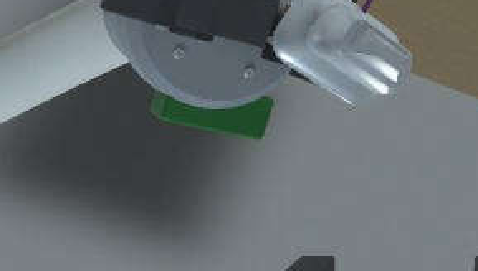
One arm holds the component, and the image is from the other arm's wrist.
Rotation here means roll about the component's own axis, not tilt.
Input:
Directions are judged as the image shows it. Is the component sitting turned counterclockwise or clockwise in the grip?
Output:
Clockwise
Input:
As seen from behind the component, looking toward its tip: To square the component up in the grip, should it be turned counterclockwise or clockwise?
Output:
Clockwise
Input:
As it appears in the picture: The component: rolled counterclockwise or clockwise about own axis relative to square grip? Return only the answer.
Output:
Clockwise
